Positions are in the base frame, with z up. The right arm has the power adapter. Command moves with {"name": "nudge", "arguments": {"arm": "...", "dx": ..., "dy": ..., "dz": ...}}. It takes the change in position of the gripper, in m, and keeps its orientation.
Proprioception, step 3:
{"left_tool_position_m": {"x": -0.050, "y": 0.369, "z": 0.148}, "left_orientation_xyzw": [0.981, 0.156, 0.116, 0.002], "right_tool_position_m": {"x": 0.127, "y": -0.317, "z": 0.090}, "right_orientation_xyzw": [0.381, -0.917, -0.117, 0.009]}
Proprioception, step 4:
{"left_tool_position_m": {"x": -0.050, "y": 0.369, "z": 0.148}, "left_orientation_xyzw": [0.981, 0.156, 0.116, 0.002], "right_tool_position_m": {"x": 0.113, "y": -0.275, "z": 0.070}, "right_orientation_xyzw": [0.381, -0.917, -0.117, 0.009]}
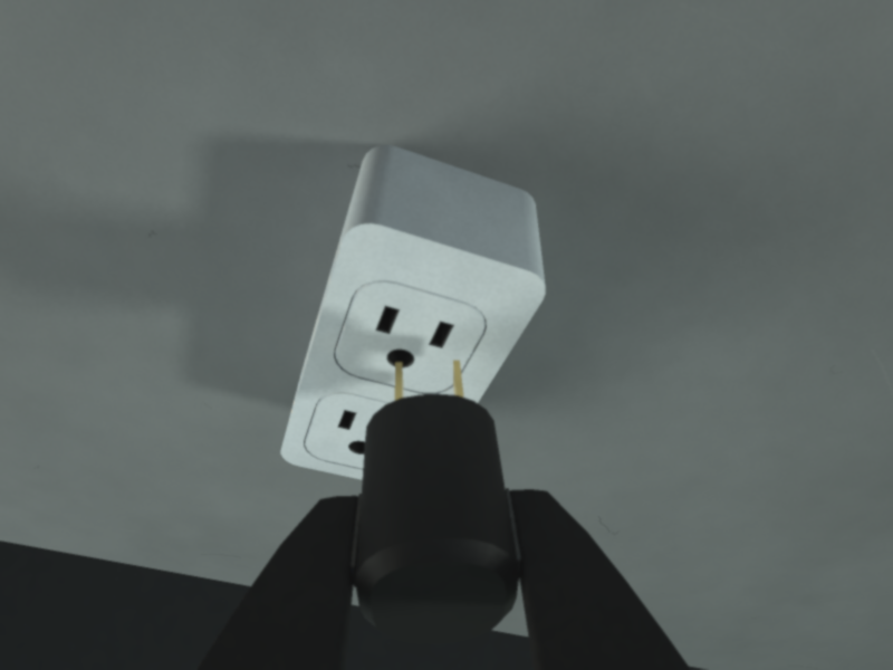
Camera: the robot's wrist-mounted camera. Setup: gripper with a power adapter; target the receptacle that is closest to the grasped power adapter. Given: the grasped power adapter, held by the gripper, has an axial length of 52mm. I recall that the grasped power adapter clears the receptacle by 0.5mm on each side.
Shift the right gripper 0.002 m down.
{"name": "nudge", "arguments": {"arm": "right", "dx": 0.000, "dy": 0.000, "dz": -0.002}}

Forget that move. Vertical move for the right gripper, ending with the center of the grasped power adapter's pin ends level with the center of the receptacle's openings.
{"name": "nudge", "arguments": {"arm": "right", "dx": 0.000, "dy": 0.000, "dz": -0.008}}
